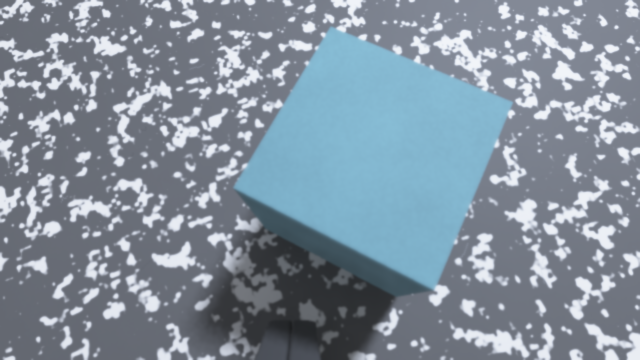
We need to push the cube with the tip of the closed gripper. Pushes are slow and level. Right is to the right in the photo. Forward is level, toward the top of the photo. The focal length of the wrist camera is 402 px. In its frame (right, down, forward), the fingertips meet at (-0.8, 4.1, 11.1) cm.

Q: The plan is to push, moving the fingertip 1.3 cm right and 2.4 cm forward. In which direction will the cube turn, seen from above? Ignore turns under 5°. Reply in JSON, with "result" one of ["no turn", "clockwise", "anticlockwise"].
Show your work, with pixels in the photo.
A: The push goes from (292, 327) to (337, 238).
In the photo, it goes mostly up.
The center of mass is at (367, 176). Projected to the push's height, it's at (362, 192).
The push's line passes through the center of mass.
Pushing up, through the center of mass, slides it with almost no turn.
Answer: {"result": "no turn"}
